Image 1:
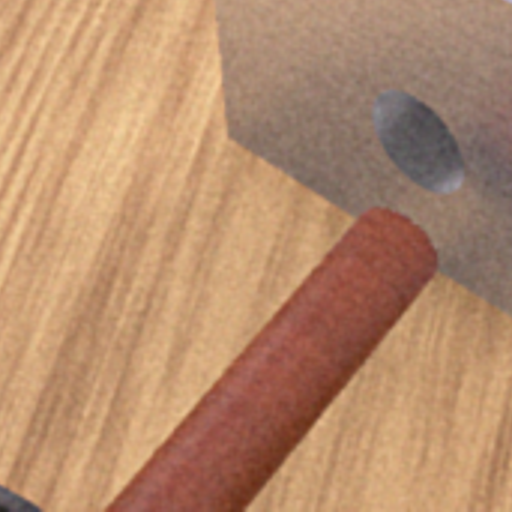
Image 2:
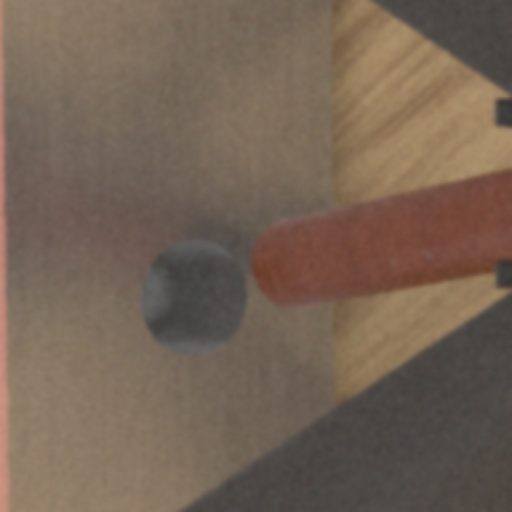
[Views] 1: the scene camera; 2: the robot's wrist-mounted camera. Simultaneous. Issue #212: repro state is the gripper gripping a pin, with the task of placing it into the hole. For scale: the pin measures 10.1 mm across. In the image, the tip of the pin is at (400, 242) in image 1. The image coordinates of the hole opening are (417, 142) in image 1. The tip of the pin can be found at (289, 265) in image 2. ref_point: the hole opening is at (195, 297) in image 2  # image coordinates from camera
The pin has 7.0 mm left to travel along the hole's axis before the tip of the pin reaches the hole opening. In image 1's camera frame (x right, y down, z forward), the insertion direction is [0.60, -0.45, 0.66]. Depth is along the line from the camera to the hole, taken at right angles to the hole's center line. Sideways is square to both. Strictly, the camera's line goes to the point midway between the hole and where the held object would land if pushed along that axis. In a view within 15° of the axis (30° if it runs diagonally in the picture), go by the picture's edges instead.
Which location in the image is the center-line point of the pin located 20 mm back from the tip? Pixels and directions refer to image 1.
(289, 374)

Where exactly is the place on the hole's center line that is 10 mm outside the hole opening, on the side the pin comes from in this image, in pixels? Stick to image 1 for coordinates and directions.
(353, 196)

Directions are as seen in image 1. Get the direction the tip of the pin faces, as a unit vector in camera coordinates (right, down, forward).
[0.47, -0.51, 0.72]

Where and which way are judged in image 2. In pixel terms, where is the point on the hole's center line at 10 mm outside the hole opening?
(250, 301)

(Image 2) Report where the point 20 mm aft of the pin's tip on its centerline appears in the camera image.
(404, 241)

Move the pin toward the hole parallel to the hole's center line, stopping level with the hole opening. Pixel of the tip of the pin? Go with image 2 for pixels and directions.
(251, 263)

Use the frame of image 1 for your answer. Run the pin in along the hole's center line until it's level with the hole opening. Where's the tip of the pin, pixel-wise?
(443, 204)

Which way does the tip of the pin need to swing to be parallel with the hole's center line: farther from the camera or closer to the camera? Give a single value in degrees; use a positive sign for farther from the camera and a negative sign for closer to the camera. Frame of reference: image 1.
-5

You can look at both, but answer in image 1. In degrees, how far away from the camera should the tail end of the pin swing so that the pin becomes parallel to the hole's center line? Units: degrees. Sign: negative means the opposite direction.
5

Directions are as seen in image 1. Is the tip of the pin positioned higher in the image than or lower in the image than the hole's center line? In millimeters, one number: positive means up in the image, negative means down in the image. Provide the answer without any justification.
-7

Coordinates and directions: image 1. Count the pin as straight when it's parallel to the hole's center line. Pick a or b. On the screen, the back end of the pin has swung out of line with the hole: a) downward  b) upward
a

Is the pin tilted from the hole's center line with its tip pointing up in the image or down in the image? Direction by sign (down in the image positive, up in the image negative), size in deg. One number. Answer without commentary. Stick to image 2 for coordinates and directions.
9

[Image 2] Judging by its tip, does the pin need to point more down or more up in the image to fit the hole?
up

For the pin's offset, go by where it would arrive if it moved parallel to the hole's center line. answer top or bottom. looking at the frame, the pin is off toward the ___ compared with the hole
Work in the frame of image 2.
top

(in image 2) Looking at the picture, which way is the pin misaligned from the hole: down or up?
Up

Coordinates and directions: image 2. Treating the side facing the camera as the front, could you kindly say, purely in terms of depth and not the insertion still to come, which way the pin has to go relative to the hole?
Toward the front

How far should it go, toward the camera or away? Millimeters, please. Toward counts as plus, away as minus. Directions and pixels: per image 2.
+7 mm
